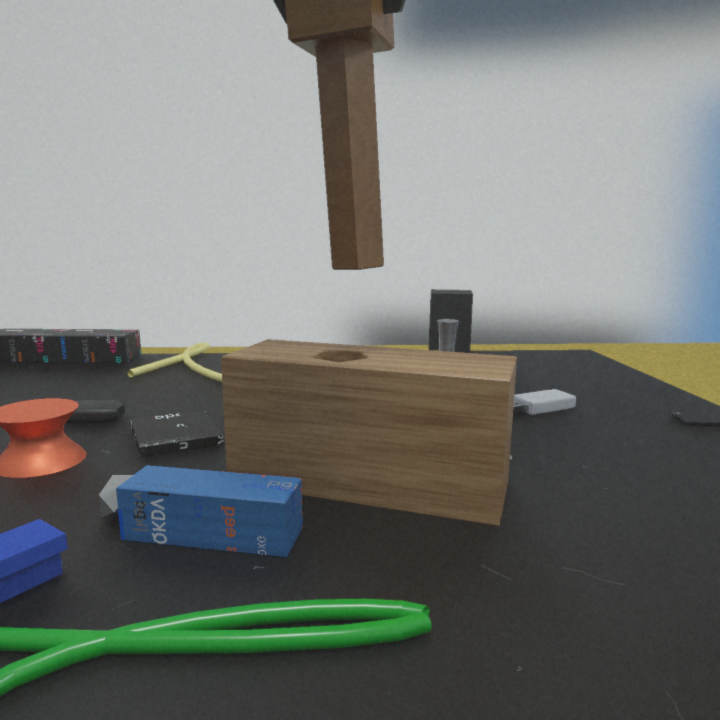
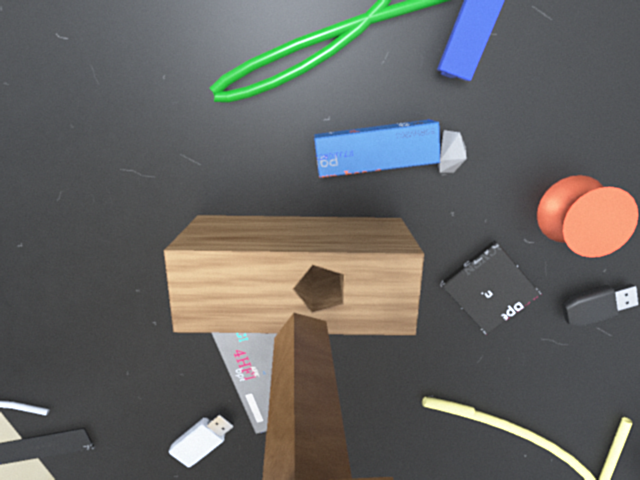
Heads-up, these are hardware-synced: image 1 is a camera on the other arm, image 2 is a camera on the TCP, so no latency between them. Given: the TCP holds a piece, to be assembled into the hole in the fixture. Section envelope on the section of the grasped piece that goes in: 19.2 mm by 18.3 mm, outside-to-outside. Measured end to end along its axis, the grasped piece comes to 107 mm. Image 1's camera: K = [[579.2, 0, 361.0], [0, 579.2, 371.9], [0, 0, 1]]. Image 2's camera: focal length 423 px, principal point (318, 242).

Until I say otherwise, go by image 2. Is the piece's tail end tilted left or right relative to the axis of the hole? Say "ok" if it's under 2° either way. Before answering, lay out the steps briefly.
Tip at (303, 335)
50 mm back along its center line: (307, 441)
If it were straight, that would be at (295, 449)
The difference has a component of 11.9 px right
At about 4.16 px/mm, that's 11.9 / 4.16 = 2.9 mm
Its tail end leans asin(2.9 / 50) = 3° that way, so its tip points left
So: Right

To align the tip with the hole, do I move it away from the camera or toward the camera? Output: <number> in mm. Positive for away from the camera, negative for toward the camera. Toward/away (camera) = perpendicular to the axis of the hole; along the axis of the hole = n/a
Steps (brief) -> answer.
Image 2: tip at (303, 335), hole at (320, 289)
Image 1: tip at (358, 267), hole at (340, 355)
Let g be the gap along the axis, d the offset away from image 2's camera, and s the offset to the right in image 2
s ≈ -6.4 mm
In image 2 it looks 16.2 mm out along the axis: 0.44 g + 0.9 d + 0.04 s = 16.2
In image 1 it looks 32.6 mm out along the axis: 0.98 g + 0.2 d + 0.07 s = 32.6
Solving: g = 33.3 mm, d = 2.0 mm
So: -2.0

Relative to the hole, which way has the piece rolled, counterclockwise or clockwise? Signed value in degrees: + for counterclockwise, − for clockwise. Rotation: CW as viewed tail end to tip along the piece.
+1

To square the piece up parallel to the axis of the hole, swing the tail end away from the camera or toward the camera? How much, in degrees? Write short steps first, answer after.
If it were straight, the piece would be seen about 32° from end-on
It's seen about 29° from end-on
Its tail end leans 32 - 29 = 3° toward the camera, so its tip points away from the camera
So: Away, 3°
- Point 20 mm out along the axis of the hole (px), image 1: (340, 303)
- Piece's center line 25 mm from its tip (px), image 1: (353, 197)
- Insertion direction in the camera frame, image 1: [-0.01, 0.97, 0.24]
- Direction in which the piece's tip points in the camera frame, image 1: [0.06, 0.96, 0.27]
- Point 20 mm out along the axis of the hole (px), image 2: (321, 312)
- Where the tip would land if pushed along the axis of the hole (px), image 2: (305, 293)
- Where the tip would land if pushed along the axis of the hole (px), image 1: (357, 355)

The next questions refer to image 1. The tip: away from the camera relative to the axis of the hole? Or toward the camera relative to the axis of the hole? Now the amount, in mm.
Toward, 0.5 mm
